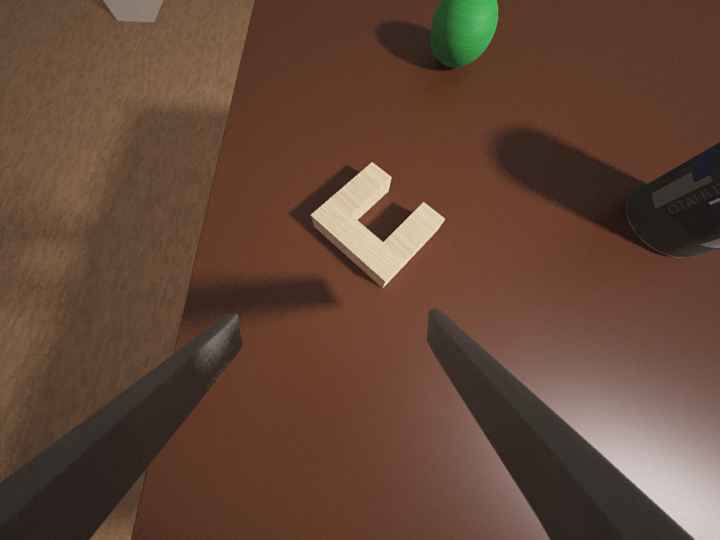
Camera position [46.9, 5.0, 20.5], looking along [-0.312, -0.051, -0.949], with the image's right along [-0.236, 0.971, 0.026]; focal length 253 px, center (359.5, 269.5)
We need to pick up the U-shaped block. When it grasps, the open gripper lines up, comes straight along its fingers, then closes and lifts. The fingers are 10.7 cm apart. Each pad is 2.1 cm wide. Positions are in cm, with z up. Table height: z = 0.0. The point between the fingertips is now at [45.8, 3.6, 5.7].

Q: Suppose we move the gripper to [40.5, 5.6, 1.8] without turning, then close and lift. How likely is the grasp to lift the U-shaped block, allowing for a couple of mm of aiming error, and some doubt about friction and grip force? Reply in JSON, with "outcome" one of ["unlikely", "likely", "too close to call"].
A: {"outcome": "unlikely"}
